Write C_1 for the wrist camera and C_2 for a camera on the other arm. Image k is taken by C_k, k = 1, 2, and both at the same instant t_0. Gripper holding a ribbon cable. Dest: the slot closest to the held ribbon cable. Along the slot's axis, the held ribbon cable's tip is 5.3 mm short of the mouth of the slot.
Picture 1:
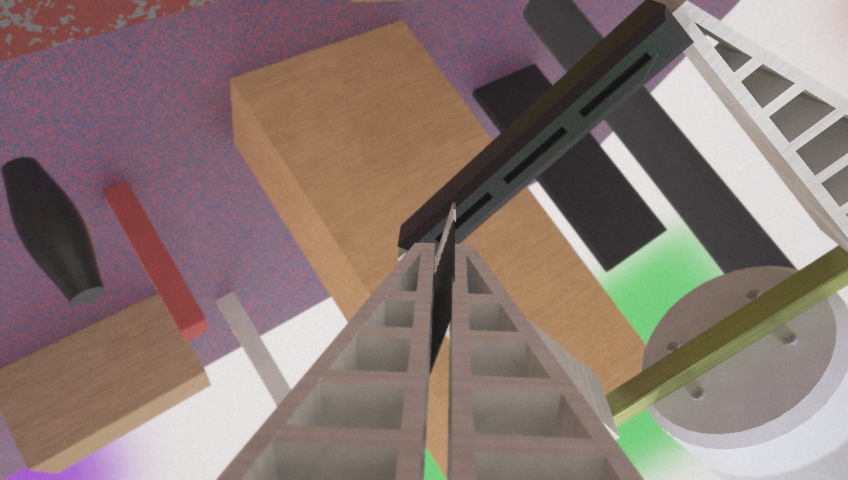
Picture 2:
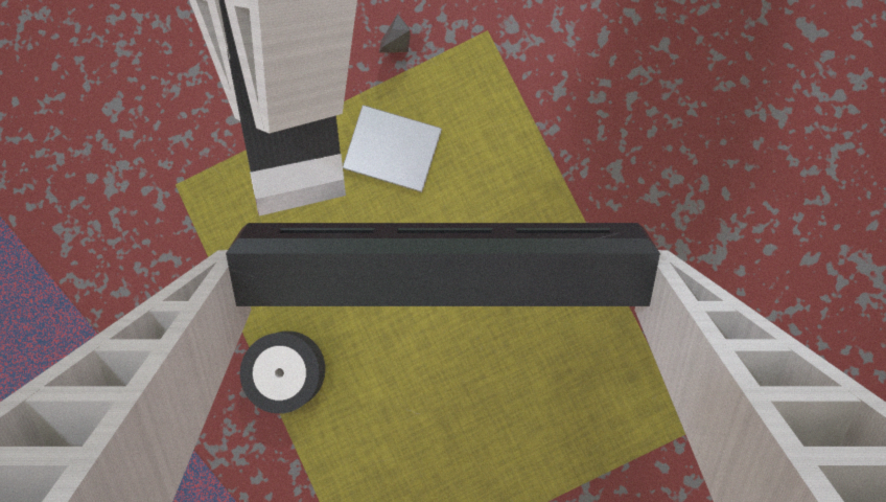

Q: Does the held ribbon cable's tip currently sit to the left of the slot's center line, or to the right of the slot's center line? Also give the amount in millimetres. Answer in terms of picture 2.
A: 4.4 mm left
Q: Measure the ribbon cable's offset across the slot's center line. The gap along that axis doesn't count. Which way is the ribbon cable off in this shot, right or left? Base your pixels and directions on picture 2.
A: It's off to the left.
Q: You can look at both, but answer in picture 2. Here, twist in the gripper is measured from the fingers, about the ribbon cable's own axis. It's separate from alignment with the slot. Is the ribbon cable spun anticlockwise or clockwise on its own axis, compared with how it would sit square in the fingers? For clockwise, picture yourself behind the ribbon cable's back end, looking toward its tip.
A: clockwise
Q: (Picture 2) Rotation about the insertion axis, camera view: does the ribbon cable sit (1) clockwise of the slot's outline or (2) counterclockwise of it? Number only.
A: 2
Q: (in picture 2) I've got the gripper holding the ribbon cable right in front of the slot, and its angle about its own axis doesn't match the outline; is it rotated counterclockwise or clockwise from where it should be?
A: It's rotated 29° counterclockwise from where it should be.
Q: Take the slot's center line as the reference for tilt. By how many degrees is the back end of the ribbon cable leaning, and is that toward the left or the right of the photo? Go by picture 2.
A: 2°, toward the left.
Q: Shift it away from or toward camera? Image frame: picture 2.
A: Toward
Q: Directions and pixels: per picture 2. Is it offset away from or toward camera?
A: Away
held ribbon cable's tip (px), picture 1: [444, 233]
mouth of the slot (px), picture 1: [462, 218]
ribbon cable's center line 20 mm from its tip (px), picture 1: [443, 272]
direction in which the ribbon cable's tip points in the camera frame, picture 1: [0.05, -0.50, 0.87]
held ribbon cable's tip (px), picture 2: [303, 204]
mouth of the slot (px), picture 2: [326, 230]
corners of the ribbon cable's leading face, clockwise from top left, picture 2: [258, 214], [344, 194], [345, 195], [259, 215]
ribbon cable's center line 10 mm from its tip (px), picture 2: [296, 162]
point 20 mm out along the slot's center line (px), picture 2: [317, 144]
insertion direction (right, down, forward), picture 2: [0.00, 0.87, 0.49]
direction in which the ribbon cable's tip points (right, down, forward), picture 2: [0.03, 0.87, 0.49]
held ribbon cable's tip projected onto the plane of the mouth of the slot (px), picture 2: [305, 225]
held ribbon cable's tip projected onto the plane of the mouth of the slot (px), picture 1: [444, 224]
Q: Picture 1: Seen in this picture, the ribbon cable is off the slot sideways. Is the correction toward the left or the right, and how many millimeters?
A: Toward the right, 5.3 mm
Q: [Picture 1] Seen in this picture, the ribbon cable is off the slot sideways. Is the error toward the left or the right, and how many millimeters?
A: Toward the left, 5.3 mm
